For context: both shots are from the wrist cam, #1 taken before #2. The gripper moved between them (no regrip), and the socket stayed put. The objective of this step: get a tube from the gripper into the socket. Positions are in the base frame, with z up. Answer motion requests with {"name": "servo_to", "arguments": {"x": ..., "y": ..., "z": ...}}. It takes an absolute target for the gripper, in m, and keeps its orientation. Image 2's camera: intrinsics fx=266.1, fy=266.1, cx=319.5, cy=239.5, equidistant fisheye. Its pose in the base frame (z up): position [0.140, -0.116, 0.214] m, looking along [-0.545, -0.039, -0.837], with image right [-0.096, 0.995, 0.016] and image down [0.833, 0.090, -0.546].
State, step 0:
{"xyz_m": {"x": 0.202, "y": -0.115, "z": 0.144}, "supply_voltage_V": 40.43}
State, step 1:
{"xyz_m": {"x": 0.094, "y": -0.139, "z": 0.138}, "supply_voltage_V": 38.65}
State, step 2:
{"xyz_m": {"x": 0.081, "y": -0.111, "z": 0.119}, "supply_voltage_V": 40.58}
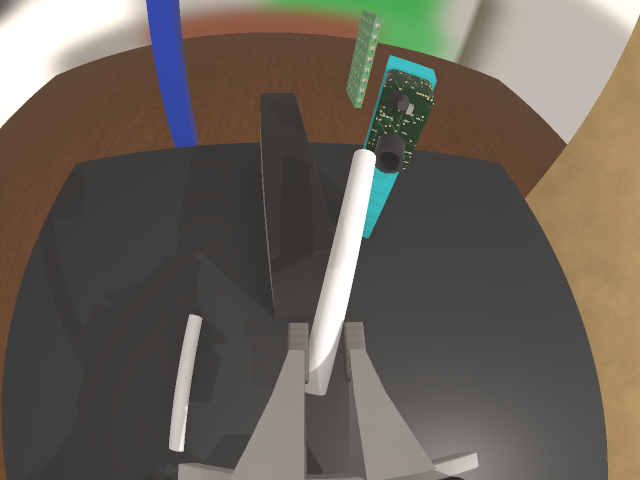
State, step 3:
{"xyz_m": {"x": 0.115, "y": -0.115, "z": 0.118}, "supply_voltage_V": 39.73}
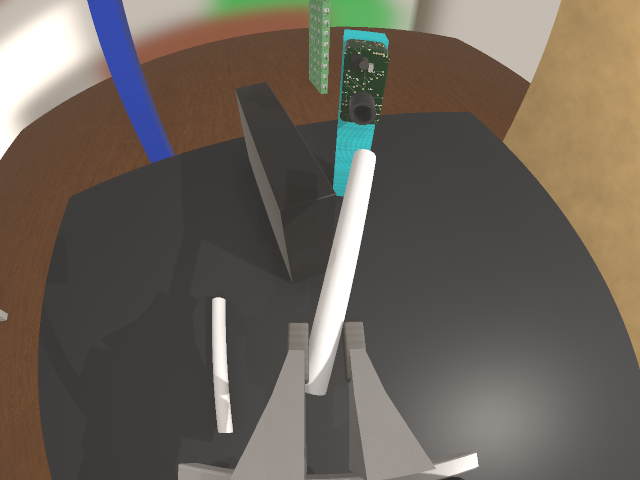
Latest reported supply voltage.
39.73 V

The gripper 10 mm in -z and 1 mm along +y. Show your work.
Now at {"x": 0.115, "y": -0.115, "z": 0.118}
Move by {"x": 0.000, "y": 0.001, "z": -0.010}
x: 0.115 + 0.000 = 0.115
y: -0.115 + 0.001 = -0.114
z: 0.118 - 0.010 = 0.108
Final answer: {"name": "servo_to", "arguments": {"x": 0.115, "y": -0.114, "z": 0.108}}

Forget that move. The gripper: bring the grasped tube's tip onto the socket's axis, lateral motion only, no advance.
{"name": "servo_to", "arguments": {"x": 0.115, "y": -0.115, "z": 0.117}}

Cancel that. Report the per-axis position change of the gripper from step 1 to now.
{"x": 0.021, "y": 0.024, "z": -0.020}

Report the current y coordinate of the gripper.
-0.115 m
